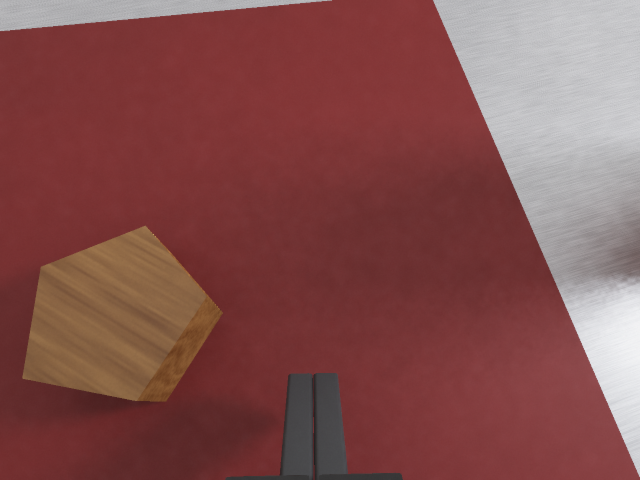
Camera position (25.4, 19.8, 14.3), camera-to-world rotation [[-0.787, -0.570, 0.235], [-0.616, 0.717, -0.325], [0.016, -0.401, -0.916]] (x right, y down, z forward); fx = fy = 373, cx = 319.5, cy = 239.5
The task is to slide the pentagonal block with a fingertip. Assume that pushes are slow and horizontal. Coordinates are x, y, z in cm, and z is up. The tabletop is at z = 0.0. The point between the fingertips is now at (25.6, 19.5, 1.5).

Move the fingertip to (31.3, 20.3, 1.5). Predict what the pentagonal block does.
It slides, and turns counterclockwise by about 20° (seen from above).

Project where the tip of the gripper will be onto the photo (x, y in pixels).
(170, 302)

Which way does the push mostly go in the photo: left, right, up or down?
left

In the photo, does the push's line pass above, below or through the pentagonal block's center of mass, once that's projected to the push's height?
Above it

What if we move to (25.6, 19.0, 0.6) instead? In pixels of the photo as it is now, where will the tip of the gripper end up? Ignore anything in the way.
(320, 380)

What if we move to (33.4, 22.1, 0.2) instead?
(107, 312)

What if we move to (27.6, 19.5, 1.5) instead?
(265, 350)

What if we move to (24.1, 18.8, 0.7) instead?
(361, 403)
